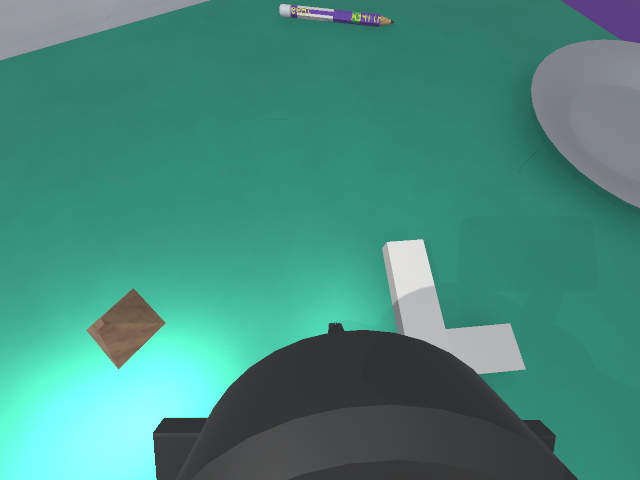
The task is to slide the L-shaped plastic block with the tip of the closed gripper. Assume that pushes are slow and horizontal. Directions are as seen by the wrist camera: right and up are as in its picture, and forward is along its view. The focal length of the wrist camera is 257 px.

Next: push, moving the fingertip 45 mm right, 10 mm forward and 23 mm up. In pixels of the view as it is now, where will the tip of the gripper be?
[407, 284]

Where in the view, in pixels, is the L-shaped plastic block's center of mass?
[434, 318]

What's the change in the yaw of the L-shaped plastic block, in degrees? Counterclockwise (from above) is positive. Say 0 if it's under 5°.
-16

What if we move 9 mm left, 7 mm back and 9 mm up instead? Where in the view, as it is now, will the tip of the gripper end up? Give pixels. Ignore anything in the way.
[319, 313]

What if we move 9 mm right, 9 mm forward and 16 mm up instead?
[349, 296]
